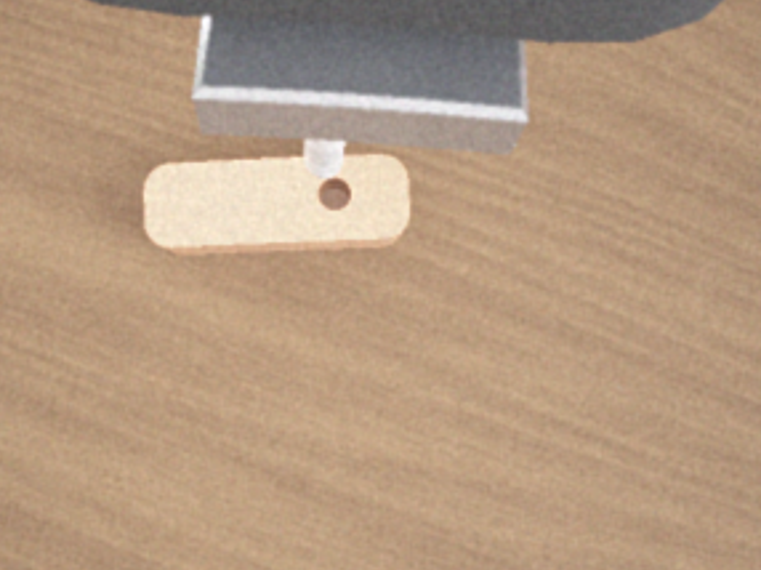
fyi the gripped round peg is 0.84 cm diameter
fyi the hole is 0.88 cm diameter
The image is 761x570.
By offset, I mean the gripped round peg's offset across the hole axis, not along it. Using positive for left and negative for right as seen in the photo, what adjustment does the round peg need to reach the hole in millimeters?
-2.8 mm

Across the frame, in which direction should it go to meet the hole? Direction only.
right

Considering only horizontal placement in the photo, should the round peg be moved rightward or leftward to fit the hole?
It should be moved rightward.

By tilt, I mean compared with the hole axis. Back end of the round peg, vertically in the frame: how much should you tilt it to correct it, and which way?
11°, down

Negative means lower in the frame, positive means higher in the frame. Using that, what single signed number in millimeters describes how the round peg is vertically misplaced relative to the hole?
+1.9 mm
